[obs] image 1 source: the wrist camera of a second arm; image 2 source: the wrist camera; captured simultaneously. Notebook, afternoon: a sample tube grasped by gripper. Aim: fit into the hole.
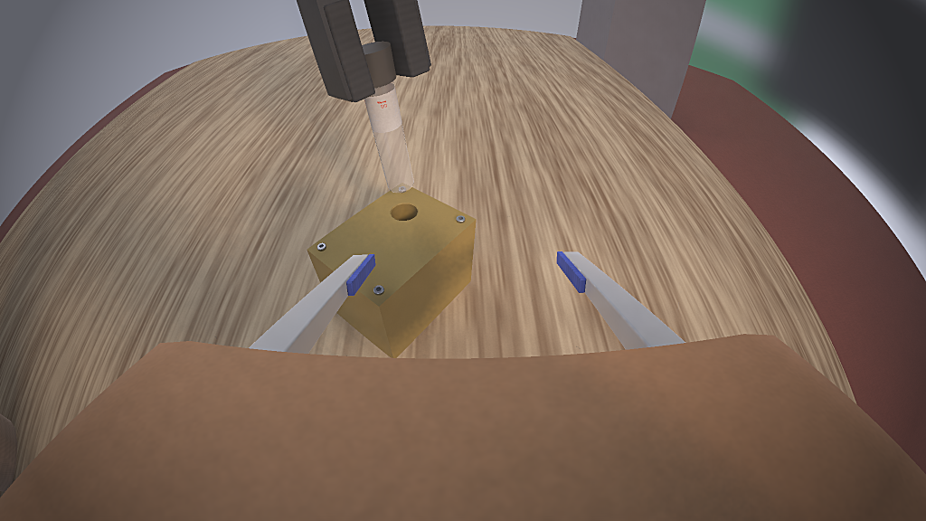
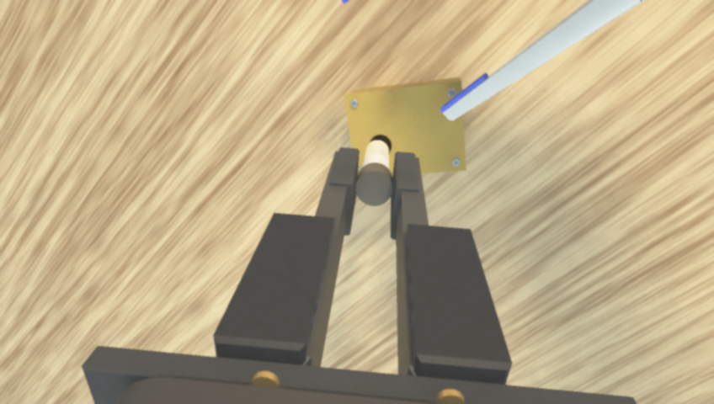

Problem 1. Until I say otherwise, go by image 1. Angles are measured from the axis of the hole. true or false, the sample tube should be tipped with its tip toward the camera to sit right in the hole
true

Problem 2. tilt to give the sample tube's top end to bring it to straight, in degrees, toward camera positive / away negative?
-3°

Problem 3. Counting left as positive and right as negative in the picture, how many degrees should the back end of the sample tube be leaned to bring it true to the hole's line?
-7°
